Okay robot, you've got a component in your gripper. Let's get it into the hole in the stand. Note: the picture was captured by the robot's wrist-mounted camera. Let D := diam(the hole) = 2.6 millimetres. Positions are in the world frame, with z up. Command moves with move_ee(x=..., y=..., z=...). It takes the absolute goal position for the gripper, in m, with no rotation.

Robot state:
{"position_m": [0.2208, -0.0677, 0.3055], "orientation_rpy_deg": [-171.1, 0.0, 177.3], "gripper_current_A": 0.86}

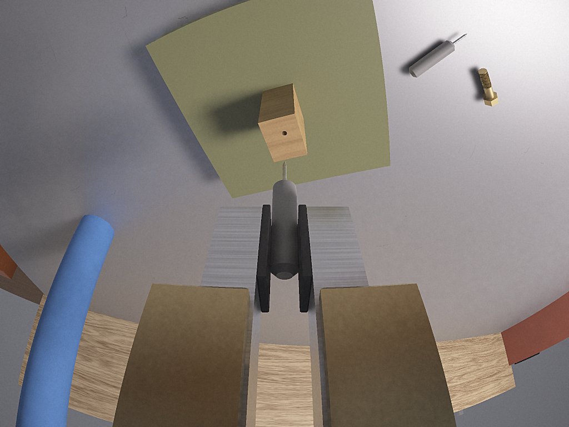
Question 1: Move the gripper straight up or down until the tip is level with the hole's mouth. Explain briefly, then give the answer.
Now at [0.2208, -0.0677, 0.3055]
Move by [0.0000, 0.0000, -0.0224]
x: 0.2208 + 0.0000 = 0.2208
y: -0.0677 + 0.0000 = -0.0677
z: 0.3055 - 0.0224 = 0.2831
So: move_ee(x=0.2208, y=-0.0677, z=0.2831)
